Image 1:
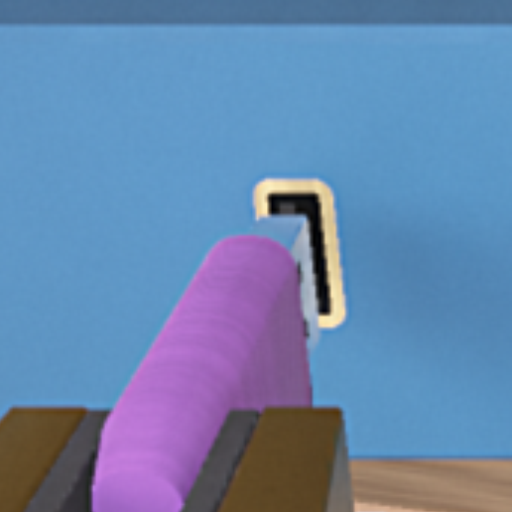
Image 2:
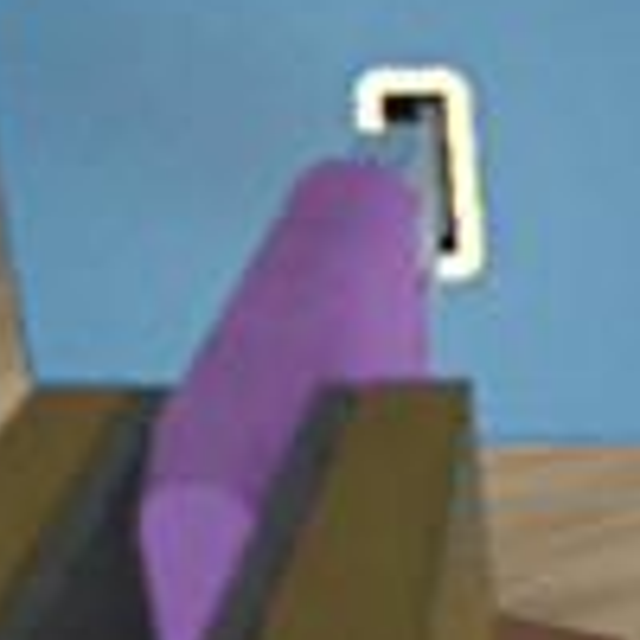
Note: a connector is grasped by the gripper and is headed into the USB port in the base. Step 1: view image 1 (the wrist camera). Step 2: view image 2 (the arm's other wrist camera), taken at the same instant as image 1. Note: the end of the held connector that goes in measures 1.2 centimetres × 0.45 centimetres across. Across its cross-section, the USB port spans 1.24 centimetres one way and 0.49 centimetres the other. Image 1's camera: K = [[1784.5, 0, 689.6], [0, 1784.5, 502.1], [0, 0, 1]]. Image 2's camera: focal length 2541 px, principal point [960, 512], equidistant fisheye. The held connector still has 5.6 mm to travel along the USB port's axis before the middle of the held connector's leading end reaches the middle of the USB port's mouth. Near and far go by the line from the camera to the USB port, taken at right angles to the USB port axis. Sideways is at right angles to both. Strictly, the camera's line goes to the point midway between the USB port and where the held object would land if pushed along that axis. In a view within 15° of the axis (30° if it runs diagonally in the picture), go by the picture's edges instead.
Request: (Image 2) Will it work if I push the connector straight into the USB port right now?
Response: Yes. It's lined up and straight, so push it straight in.
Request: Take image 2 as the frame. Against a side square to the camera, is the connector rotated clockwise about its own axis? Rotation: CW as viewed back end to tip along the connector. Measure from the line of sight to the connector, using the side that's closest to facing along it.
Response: no
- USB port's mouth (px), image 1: [300, 255]
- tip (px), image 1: [289, 277]
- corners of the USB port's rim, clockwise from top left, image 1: [266, 192], [319, 192], [333, 315], [281, 315]
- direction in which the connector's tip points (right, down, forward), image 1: [0.00, -0.50, 0.86]
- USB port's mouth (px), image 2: [420, 174]
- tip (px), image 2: [402, 210]
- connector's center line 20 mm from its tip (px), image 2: [337, 346]
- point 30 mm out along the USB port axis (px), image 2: [321, 378]
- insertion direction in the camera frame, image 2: [0.00, -0.50, 0.86]
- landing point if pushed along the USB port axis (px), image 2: [418, 177]
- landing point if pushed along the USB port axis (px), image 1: [301, 253]
